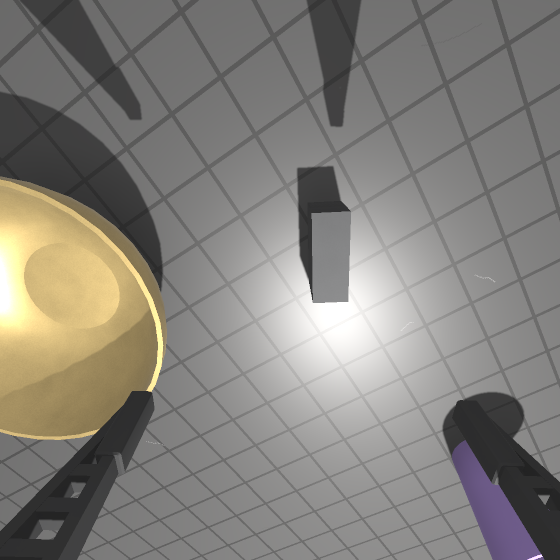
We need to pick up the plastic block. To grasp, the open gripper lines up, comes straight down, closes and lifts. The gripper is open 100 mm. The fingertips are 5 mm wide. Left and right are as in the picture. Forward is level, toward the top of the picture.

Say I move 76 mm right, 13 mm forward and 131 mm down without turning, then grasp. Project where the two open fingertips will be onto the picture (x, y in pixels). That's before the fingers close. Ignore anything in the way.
[331, 246] and [477, 251]

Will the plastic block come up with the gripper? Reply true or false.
false

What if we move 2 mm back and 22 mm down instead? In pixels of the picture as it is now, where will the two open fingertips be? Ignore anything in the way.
[174, 364] and [426, 371]

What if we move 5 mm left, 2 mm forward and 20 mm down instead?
[157, 360] and [416, 368]
